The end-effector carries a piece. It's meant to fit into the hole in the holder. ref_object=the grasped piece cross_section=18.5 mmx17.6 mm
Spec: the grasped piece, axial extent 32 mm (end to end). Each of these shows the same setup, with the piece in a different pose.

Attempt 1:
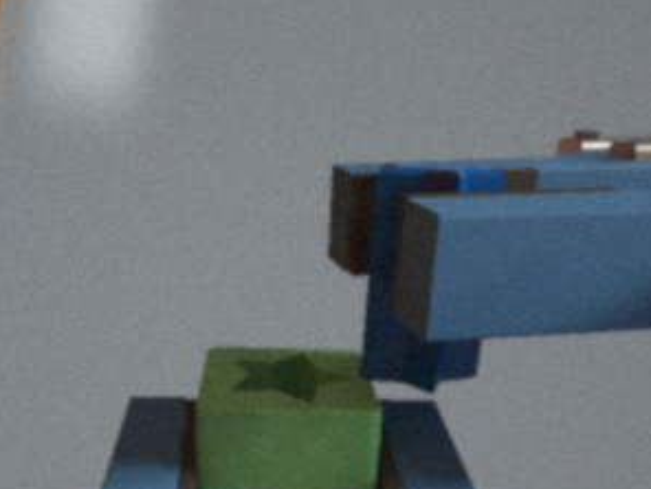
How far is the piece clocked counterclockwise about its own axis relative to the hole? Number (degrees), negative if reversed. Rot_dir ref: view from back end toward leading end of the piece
-11
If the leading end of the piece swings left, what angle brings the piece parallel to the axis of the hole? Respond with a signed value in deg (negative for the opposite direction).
0
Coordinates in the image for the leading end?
(411,374)

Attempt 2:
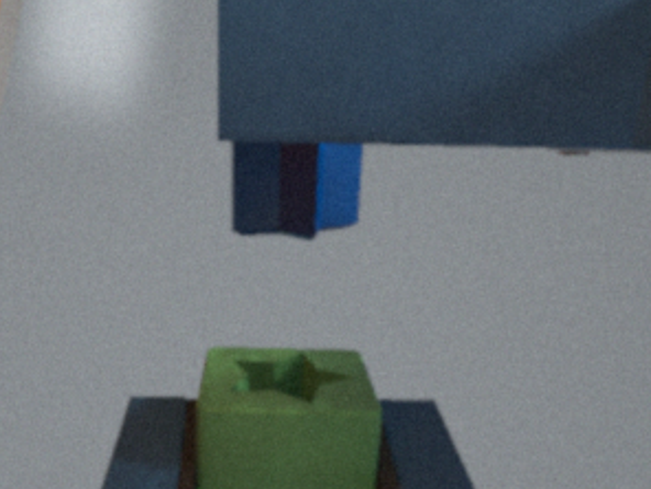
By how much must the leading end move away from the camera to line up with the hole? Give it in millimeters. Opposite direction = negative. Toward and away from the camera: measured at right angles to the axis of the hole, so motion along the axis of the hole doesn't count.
2.2
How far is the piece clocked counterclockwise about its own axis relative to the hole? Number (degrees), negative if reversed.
0
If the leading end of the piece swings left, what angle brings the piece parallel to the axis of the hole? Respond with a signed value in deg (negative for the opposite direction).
1
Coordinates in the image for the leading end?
(289,227)
